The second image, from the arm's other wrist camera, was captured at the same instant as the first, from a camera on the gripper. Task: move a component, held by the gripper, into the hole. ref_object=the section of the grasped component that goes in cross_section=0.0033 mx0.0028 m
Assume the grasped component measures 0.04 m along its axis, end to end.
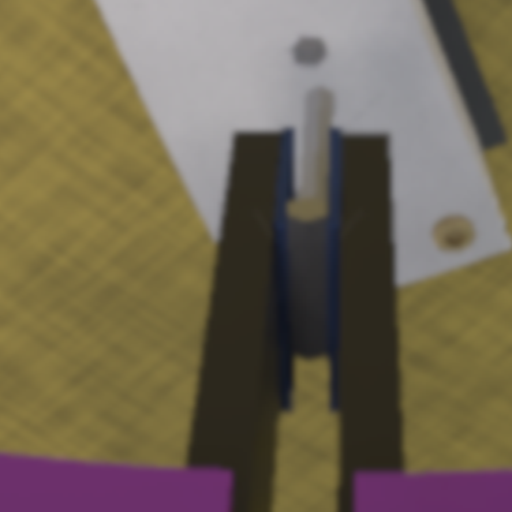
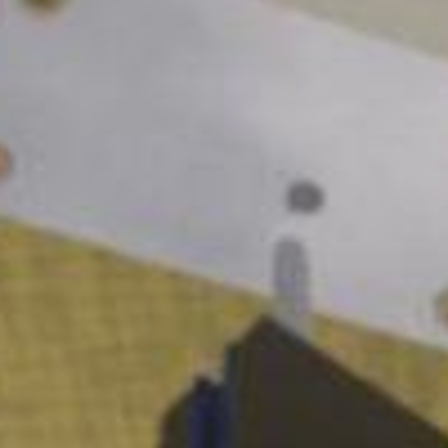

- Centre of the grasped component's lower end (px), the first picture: [319, 97]
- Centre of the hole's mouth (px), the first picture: [309, 52]
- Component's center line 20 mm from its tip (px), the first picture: [315, 208]
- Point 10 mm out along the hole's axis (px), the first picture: [314, 98]
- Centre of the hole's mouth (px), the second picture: [303, 200]
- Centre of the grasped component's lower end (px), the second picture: [290, 250]
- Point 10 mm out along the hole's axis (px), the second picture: [302, 262]
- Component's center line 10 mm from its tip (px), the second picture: [292, 311]
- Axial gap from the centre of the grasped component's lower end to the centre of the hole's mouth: 8.3 mm
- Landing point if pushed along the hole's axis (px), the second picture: [291, 199]
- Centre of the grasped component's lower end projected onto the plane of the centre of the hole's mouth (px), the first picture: [314, 59]
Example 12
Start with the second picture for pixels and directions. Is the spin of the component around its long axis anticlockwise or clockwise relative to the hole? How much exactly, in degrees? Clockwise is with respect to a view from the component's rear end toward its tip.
Hard to tell from this view: probably between 36.0° clockwise and 5.0° clockwise. A closer look or another angle would help.
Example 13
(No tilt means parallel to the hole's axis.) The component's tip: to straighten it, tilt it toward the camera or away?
Toward, by 4.6°.
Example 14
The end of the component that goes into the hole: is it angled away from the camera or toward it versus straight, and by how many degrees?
Away from the camera, 4.6°
